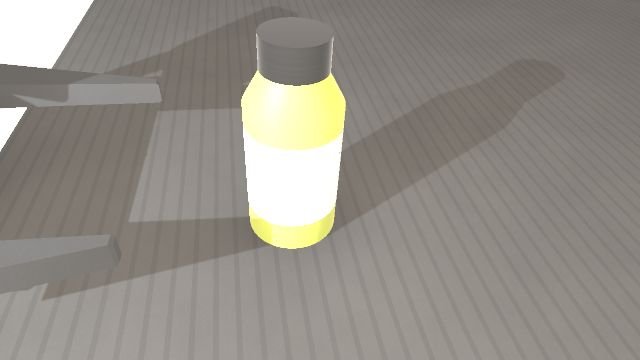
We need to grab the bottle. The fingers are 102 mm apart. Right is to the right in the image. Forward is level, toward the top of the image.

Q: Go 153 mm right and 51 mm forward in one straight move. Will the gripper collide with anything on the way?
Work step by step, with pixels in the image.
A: Path of the gripper's tip: [143, 153] to [470, 106]
Height above the table: 41 mm to 41 mm
After 127 mm, the body of the gripper hits the bottle at [244, 128].
Answer: Yes.
